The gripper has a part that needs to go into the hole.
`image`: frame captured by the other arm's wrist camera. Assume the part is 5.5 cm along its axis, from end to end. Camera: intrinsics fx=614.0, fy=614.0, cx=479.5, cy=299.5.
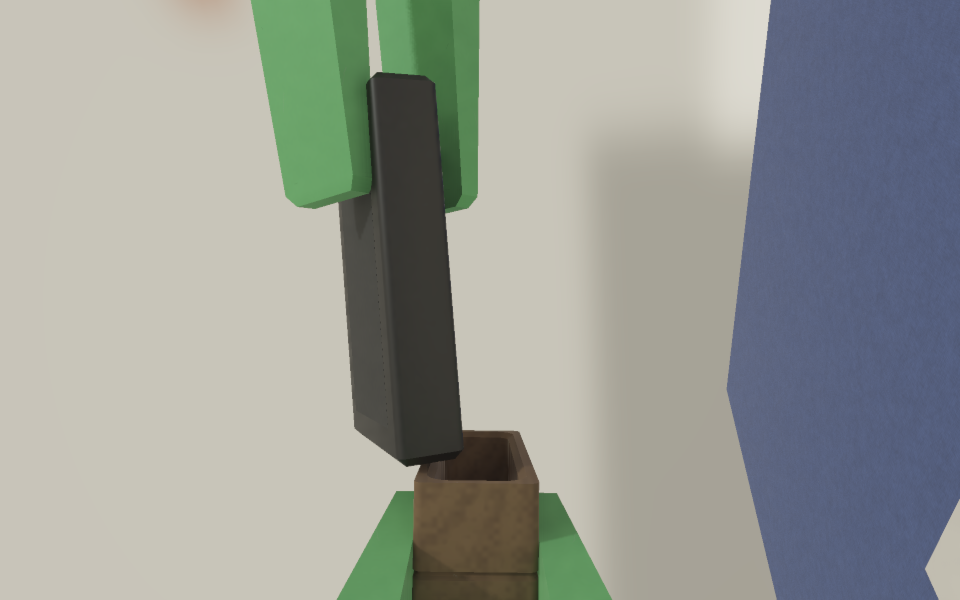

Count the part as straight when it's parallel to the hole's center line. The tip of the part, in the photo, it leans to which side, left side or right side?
right
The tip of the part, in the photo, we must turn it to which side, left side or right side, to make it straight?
left
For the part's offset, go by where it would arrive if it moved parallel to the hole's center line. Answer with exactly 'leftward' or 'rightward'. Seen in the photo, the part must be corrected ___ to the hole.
rightward
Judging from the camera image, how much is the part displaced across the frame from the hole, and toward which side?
12.3 mm toward the left
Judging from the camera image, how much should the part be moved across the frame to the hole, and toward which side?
12.3 mm toward the right
